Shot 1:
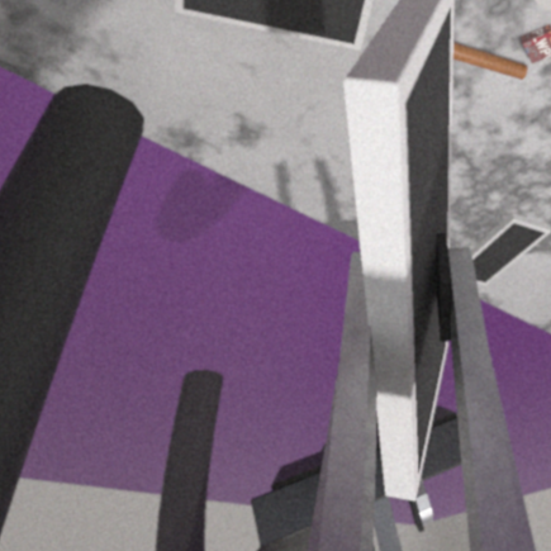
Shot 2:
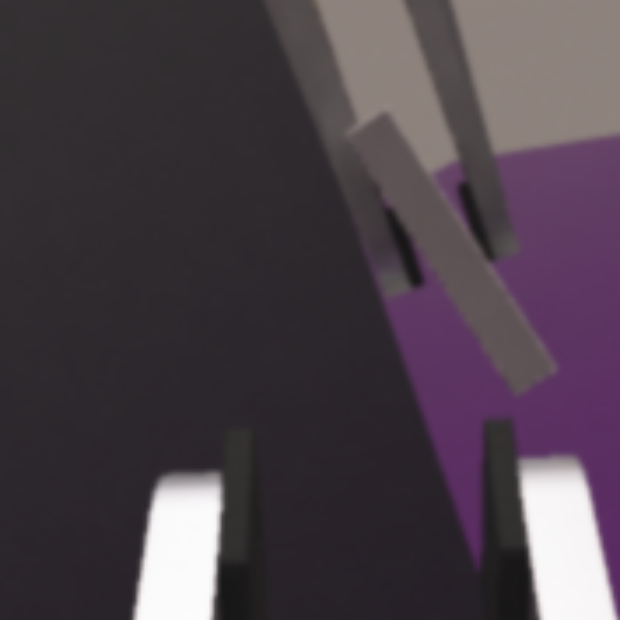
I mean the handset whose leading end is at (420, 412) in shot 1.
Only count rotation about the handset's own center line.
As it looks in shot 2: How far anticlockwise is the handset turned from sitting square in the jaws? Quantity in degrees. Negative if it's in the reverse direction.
+14
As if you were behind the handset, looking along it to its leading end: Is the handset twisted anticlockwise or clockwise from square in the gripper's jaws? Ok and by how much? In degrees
clockwise, 14°
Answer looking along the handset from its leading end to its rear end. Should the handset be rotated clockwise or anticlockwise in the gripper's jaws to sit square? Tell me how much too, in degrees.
clockwise, 14°
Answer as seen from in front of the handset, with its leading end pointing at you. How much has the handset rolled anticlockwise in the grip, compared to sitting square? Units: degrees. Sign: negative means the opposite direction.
+14
